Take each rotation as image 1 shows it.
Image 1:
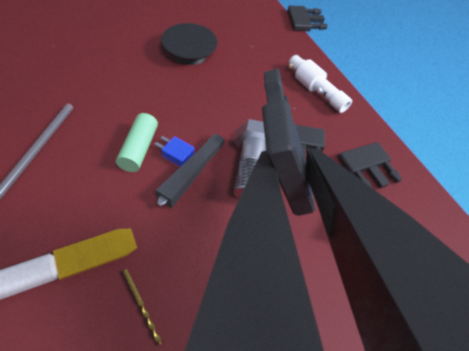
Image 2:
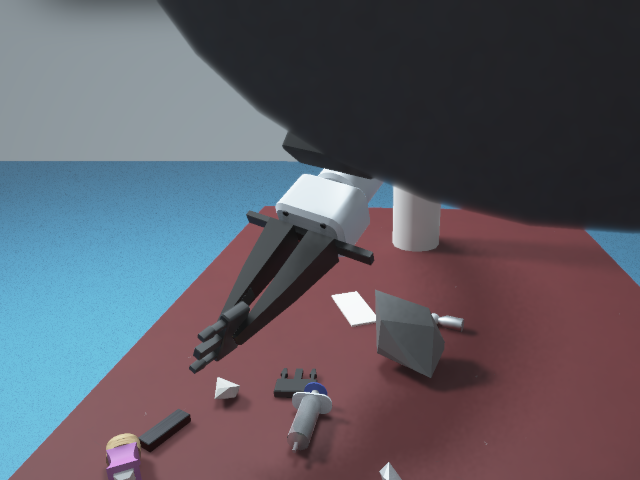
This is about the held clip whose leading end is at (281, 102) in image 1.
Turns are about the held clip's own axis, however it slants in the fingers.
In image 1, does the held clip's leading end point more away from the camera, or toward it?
Away
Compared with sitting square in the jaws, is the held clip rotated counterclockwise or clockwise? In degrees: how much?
17 degrees counterclockwise
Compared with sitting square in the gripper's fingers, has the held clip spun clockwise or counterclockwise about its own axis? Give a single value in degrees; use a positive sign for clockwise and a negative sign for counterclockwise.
-17
